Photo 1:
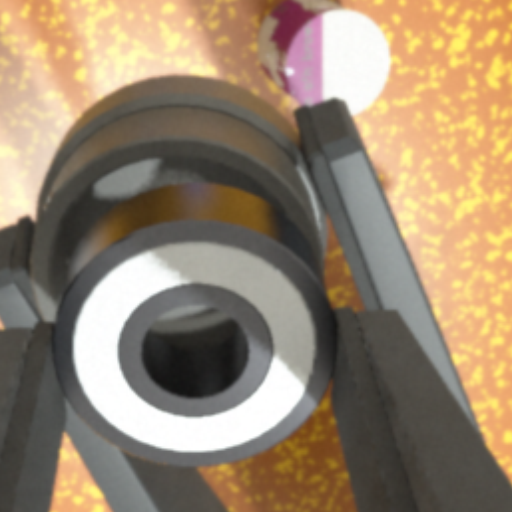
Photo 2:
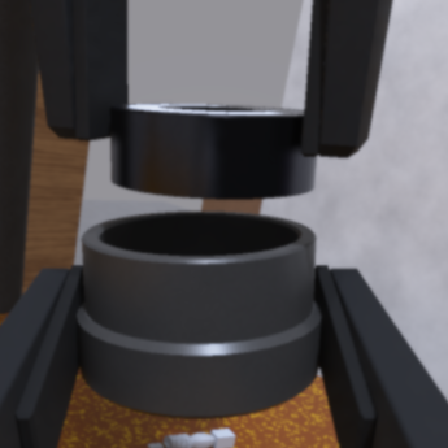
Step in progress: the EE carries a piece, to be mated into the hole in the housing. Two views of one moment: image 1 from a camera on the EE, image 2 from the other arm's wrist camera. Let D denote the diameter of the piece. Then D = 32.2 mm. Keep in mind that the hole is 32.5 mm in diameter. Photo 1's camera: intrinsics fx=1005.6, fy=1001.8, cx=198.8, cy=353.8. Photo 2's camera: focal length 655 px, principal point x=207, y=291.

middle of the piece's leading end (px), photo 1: x=194, y=307
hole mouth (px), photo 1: x=177, y=279
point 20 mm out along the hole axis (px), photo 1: x=170, y=357
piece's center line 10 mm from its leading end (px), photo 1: x=195, y=348
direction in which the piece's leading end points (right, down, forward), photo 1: [-0.02, -0.50, 0.86]
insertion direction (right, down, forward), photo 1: [0.02, -0.50, 0.86]
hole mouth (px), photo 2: x=199, y=231
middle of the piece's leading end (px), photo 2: x=212, y=181
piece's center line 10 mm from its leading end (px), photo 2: x=215, y=116
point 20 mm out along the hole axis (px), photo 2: x=198, y=104
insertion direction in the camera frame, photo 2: [0.00, 0.95, 0.30]
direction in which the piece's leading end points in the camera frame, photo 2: [-0.03, 0.95, 0.31]
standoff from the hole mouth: 8.2 mm
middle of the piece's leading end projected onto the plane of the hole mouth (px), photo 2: x=212, y=232
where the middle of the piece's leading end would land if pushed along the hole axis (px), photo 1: x=195, y=278
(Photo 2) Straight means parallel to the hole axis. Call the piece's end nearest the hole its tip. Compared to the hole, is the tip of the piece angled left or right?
Left.
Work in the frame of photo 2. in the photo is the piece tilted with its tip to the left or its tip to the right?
left
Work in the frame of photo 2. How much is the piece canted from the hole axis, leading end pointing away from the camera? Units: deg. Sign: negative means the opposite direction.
1
